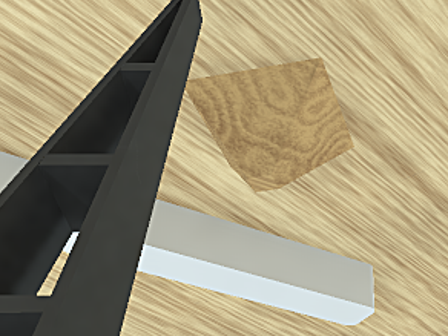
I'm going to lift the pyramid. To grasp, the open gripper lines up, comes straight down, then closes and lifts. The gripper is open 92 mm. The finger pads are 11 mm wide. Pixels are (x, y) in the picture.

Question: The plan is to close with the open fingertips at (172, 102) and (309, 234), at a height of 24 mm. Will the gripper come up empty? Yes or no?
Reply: Yes
